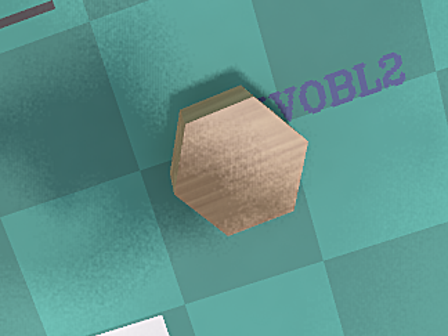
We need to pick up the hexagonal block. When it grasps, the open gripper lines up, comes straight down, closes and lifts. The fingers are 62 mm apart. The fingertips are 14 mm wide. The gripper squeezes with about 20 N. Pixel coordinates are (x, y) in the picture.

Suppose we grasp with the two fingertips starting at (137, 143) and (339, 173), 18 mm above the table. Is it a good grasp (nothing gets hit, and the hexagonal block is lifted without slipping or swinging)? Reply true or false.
true
